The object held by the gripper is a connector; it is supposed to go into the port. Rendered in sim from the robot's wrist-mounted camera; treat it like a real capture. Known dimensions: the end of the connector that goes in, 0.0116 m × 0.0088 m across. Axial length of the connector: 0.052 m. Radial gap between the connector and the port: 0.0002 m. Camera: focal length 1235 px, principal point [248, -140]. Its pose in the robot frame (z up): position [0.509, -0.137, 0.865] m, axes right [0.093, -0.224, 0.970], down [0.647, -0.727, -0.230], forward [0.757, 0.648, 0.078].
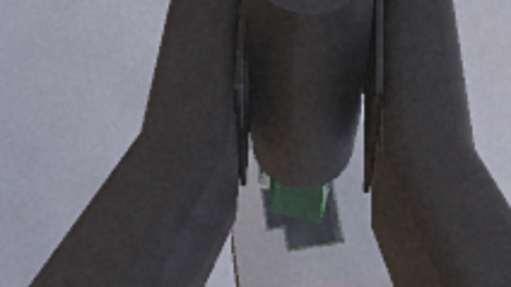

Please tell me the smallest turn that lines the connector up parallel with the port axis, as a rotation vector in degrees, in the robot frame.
[0, -3, -3]
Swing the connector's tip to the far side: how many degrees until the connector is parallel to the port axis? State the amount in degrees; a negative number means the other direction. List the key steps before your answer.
If it were straight, the connector would be seen about 26° from end-on
It's seen about 24° from end-on
Its tail end leans 26 - 24 = 2° to the near side, so its tip points to the far side
Answer: -2
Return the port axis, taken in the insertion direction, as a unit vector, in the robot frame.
[1.00, 0.00, -0.02]
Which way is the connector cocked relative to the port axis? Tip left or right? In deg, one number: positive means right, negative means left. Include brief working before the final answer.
Tip at [305, 176]
30 mm back along its center line: [309, 61]
If it were straight, that would be at [294, 53]
The difference has a component of 14.6 px right
At about 9.04 px/mm, that's 14.6 / 9.04 = 1.6 mm
Its tail end leans asin(1.6 / 30) = 3° that way, so its tip points left
Answer: -3
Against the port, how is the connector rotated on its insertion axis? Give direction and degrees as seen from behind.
Clockwise 21°
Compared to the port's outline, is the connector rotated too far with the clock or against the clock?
with
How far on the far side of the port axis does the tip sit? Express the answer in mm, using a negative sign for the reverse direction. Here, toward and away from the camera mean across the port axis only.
0.1
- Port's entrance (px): [308, 202]
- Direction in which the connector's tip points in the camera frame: [0.02, 0.63, 0.78]
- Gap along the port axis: 7.3 mm
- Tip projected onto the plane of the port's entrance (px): [307, 201]
